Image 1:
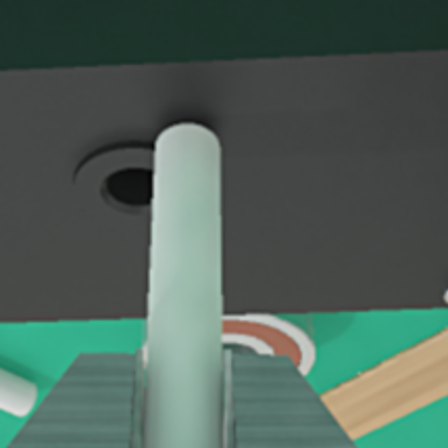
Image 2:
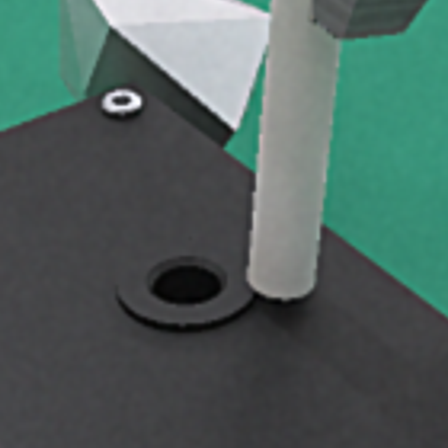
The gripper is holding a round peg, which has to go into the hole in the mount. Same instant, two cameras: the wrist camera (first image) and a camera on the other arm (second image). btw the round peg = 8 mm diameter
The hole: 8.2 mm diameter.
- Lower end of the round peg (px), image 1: (187, 148)
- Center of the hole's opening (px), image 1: (137, 191)
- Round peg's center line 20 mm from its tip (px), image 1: (185, 269)
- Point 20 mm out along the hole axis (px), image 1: (132, 319)
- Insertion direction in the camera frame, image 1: [0.00, -0.81, 0.58]
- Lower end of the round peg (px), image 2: (281, 279)
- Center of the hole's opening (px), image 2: (186, 280)
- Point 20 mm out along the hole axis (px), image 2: (180, 137)
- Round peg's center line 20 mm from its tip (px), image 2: (295, 130)
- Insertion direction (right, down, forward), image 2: [-0.01, 0.74, 0.67]
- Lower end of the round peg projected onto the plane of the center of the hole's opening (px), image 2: (281, 283)
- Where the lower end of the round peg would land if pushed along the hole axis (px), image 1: (187, 145)
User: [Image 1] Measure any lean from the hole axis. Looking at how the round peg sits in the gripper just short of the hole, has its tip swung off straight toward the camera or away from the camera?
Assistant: Its tip has swung 6° away from the camera.
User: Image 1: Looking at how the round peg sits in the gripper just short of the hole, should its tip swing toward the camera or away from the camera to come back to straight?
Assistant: Its tip should swing 6° toward the camera.
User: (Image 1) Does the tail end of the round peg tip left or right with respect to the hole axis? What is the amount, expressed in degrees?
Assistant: 1° left
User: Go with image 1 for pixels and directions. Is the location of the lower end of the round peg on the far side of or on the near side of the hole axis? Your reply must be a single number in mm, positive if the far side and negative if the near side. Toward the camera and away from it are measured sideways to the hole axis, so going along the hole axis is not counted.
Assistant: -9.4
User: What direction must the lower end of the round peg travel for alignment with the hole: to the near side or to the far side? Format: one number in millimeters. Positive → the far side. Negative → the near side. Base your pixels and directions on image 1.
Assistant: 9.4
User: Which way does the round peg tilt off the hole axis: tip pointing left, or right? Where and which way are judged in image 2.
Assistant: Left
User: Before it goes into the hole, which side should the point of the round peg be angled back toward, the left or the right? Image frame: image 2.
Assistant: It should be angled back toward the right.
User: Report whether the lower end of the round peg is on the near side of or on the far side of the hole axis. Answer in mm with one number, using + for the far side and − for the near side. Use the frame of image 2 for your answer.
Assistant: -0.9
